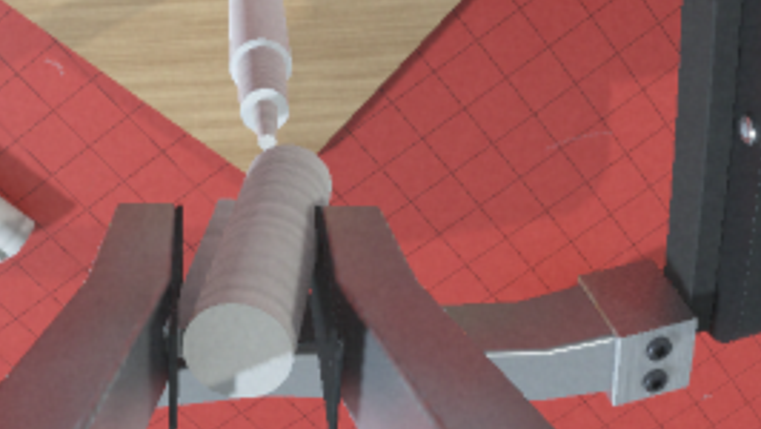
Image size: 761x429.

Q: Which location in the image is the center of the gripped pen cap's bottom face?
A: (289, 183)
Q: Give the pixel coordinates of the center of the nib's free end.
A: (267, 142)
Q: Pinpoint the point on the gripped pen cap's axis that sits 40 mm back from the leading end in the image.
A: (244, 327)
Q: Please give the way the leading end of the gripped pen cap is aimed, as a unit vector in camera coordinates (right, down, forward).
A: [0.18, -0.35, 0.92]
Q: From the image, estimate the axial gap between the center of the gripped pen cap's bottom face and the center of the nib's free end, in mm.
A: 12.2 mm
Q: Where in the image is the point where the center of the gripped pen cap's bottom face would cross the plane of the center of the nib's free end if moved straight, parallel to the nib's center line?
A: (284, 143)
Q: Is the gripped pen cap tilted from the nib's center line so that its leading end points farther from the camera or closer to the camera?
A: Farther
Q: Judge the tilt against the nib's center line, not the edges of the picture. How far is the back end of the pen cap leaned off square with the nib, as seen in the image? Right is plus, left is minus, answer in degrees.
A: -10°
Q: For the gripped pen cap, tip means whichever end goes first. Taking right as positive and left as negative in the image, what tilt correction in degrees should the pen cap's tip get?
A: -10°
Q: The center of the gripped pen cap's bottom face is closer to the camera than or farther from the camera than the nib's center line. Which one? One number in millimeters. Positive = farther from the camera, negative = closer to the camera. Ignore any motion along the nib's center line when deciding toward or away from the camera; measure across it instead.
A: +0.4
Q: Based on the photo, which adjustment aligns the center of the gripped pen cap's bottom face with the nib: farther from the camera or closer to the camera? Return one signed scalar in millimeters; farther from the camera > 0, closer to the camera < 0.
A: -0.4
